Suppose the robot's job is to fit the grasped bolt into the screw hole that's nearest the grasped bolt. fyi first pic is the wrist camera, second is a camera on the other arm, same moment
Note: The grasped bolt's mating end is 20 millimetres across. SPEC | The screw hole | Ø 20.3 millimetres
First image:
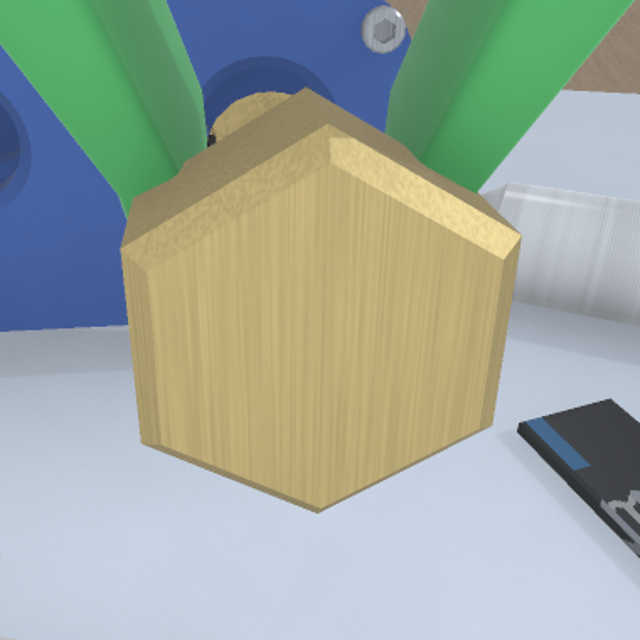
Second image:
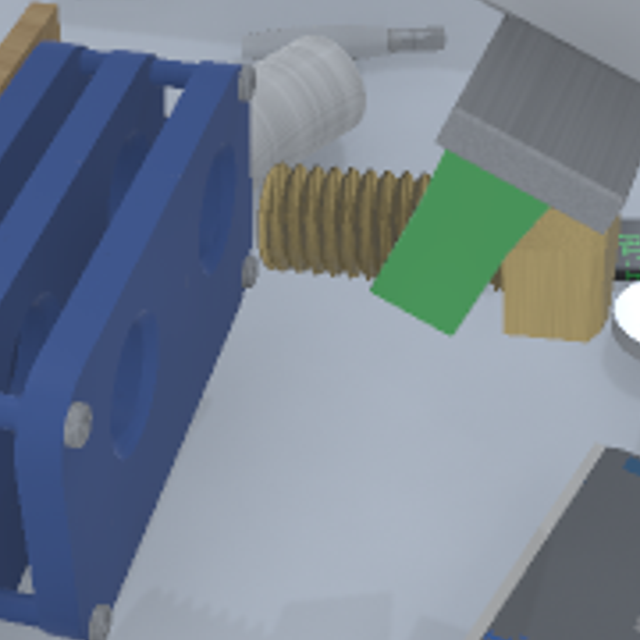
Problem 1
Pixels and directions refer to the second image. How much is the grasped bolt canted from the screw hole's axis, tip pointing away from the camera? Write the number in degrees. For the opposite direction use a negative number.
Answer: 4

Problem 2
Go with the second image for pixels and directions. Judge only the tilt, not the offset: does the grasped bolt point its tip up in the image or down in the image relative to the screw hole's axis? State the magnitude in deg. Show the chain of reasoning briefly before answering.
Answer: Tip at (272, 216)
50 mm back along its center line: (555, 239)
If it were straight, that would be at (554, 258)
The difference has a component of 18.7 px up in the image
At about 5.88 px/mm, that's 18.7 / 5.88 = 3.2 mm
Its rear end leans asin(3.2 / 50) = 4° that way, so its tip points down in the image
Answer: down, 4°
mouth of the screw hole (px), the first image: (264, 136)
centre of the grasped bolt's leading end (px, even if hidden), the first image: (270, 158)
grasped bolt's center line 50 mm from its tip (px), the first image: (311, 305)
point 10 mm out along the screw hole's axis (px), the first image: (270, 159)
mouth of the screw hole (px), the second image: (218, 208)
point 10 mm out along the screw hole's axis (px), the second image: (271, 216)
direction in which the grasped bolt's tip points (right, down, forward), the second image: [-0.95, -0.10, 0.30]
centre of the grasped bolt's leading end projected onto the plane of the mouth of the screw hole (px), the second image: (218, 208)
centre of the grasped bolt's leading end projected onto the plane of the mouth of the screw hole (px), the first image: (264, 135)
